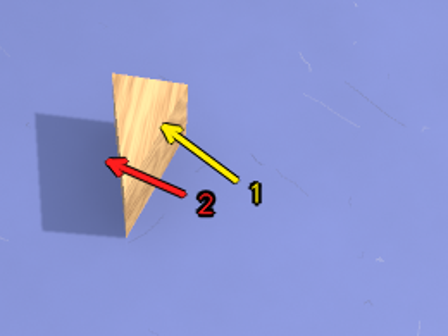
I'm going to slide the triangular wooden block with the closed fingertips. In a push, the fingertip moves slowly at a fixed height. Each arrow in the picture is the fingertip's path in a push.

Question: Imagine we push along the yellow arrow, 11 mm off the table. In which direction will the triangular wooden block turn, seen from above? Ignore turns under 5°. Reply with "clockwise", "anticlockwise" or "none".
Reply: anticlockwise
